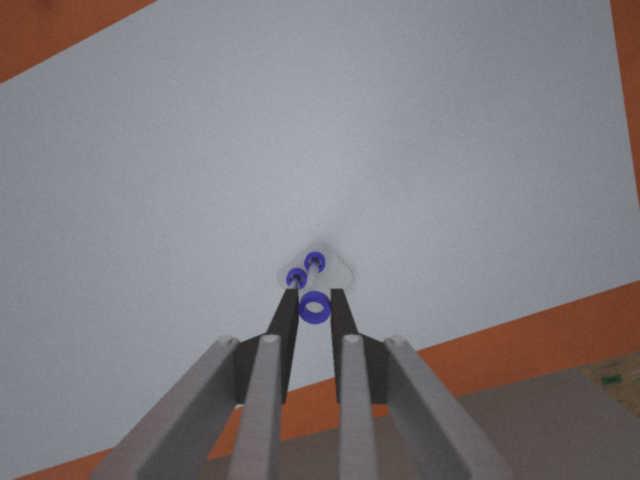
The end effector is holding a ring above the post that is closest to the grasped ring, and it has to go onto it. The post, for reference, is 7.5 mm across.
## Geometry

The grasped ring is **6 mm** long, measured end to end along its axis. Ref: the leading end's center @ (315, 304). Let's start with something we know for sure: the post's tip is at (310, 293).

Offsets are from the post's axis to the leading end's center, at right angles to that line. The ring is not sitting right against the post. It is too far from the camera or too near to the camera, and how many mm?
Too near to the camera, by 3.3 mm.
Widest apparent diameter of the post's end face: 12 px
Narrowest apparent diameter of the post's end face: 11 px
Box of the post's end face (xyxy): [304, 288, 316, 299]
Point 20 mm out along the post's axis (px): (307, 309)
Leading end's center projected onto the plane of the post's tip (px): (316, 289)
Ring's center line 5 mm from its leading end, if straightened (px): (314, 308)
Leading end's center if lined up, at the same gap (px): (307, 308)
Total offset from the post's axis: 4.9 mm
